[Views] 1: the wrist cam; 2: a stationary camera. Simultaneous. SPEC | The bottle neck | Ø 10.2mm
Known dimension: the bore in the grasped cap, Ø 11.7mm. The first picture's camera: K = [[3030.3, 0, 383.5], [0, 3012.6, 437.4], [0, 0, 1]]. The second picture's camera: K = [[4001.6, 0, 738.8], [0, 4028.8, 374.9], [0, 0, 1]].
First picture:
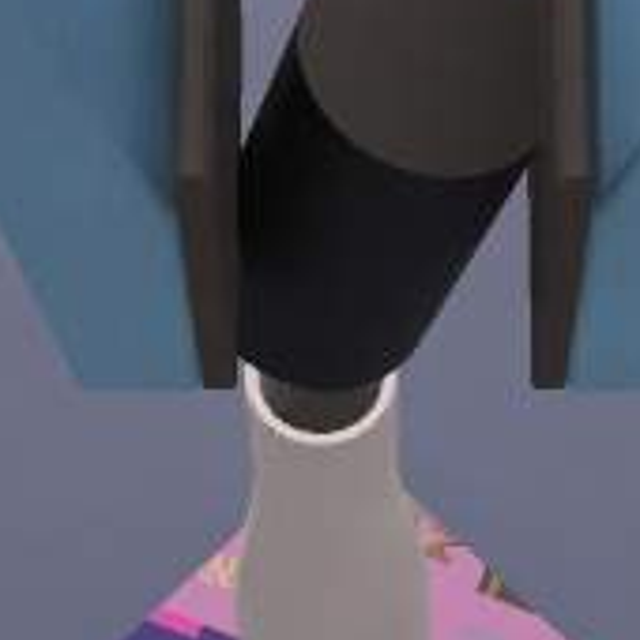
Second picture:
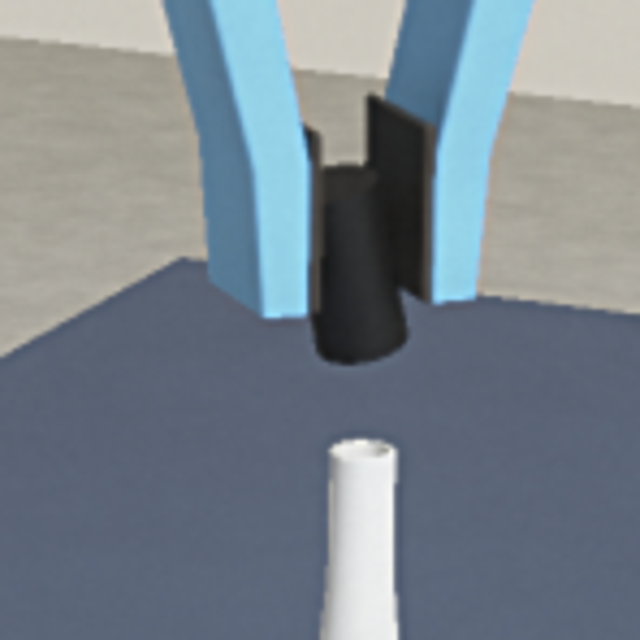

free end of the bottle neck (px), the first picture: [320, 375]
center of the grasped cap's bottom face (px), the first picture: [315, 284]
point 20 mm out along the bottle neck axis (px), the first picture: [314, 253]
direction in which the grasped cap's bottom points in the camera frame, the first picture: [-0.25, 0.40, 0.88]
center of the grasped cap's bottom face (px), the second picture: [363, 344]
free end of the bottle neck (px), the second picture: [362, 449]
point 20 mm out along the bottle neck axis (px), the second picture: [365, 326]
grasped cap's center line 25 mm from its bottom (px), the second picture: [333, 197]
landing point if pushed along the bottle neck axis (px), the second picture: [361, 448]
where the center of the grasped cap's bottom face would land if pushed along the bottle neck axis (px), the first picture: [320, 385]

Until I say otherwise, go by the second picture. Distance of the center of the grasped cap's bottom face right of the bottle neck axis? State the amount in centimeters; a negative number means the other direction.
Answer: -0.03

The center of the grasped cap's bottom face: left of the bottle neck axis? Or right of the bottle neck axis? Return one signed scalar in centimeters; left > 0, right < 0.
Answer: 0.03

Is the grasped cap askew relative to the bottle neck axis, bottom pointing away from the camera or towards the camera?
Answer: away

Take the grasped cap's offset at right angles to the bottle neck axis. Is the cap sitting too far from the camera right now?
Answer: Yes

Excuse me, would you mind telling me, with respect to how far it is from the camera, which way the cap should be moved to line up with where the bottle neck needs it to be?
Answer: Nearer the camera

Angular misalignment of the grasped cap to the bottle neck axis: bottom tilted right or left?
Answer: right

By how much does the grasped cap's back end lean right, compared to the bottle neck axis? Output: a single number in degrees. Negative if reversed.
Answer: -12
